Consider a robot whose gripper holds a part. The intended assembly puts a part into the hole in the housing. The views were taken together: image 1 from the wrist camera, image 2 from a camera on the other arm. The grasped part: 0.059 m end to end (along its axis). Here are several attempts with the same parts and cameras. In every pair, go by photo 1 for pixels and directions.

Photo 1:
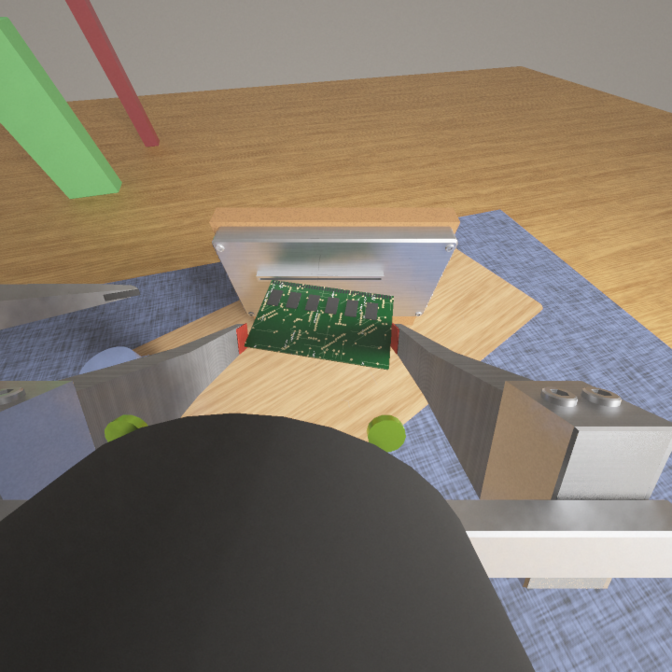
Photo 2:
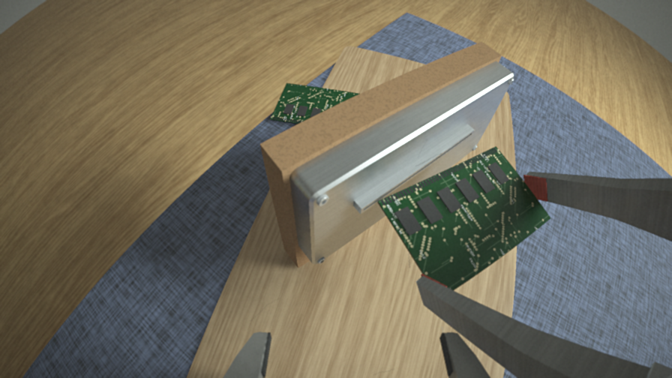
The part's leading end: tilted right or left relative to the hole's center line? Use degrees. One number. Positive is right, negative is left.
10

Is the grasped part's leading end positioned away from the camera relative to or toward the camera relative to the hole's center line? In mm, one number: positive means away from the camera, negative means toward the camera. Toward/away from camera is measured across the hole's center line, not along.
1.0

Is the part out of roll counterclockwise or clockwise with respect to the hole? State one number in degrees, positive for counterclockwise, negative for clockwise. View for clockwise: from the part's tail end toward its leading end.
0

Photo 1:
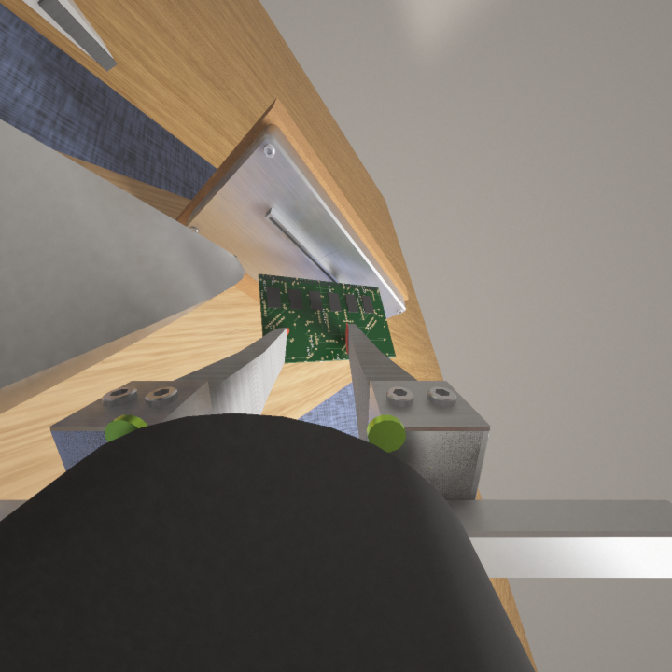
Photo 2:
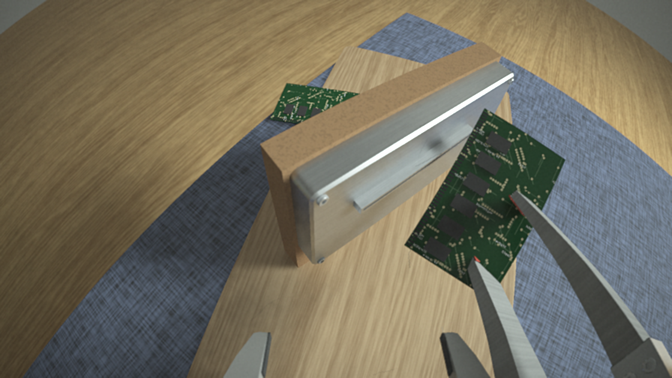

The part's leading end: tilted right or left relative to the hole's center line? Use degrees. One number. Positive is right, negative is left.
-10

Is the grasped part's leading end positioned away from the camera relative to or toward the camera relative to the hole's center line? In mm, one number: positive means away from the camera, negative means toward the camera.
3.2

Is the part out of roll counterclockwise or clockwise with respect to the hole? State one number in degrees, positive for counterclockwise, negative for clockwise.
30

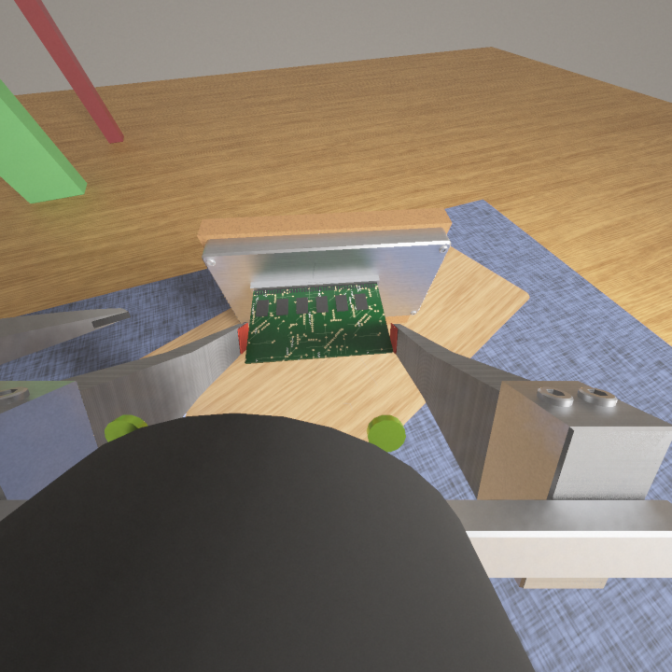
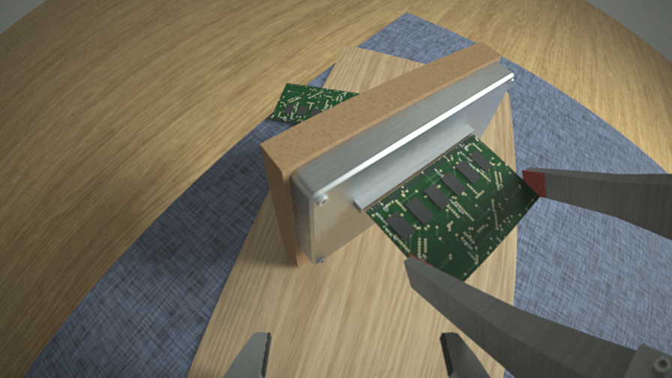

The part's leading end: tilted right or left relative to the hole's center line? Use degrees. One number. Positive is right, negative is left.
0

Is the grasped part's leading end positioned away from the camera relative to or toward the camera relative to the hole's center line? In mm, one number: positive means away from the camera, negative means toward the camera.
-0.1

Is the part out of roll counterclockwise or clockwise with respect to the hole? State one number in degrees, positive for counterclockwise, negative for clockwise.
0

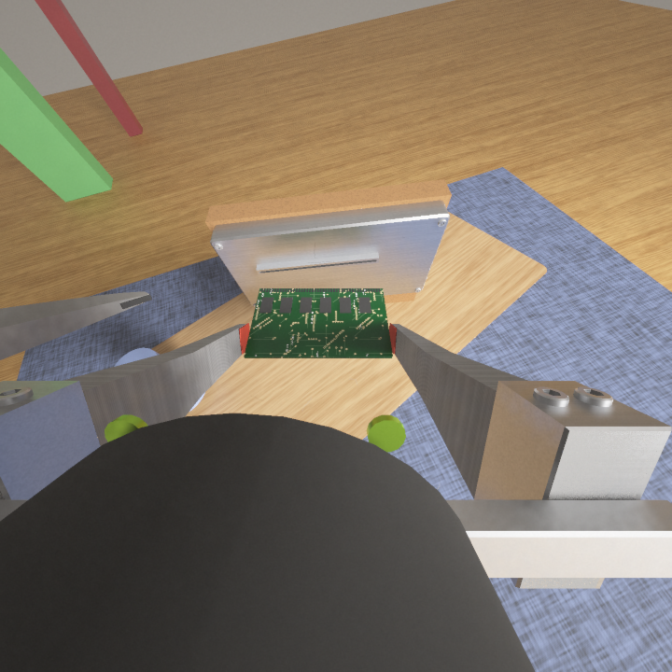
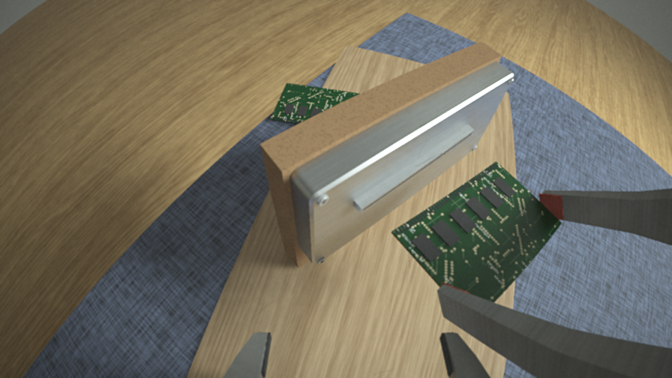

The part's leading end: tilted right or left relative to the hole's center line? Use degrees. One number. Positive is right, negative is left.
3

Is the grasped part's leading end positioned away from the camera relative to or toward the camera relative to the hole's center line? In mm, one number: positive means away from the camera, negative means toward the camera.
2.3

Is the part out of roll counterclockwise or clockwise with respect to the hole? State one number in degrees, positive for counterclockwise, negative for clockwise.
-5
